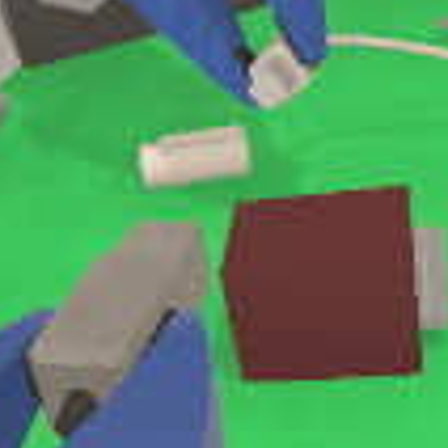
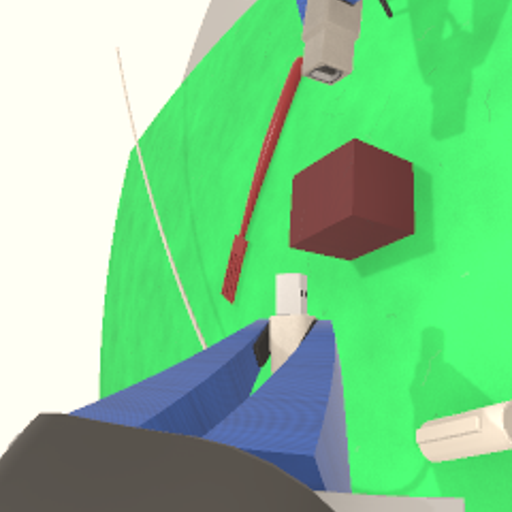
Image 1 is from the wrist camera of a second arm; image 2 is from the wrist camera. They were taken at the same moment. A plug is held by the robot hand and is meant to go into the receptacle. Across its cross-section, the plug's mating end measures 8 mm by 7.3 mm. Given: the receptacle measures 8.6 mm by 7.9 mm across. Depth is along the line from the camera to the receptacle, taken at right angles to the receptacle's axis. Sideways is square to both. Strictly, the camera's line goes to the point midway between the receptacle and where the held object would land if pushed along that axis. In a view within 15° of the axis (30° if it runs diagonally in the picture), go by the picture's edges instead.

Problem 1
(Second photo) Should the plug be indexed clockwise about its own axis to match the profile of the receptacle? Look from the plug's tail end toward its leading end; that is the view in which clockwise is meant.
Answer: no

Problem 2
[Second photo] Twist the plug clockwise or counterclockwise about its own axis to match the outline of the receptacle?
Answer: counterclockwise
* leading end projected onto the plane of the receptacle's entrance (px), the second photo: (303, 70)
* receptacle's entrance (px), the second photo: (326, 74)
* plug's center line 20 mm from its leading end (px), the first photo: (284, 67)
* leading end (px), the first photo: (266, 91)
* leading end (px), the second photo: (292, 274)
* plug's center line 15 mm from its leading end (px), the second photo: (293, 326)
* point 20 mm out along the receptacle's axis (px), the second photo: (322, 127)

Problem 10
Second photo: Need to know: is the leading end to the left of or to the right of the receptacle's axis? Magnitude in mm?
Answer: 8 mm left

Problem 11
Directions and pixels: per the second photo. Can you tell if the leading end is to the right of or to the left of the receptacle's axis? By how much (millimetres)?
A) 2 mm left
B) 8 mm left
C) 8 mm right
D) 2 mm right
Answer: B
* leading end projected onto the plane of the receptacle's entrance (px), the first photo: (179, 214)
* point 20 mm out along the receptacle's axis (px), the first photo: (204, 206)
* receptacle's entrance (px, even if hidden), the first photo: (172, 254)
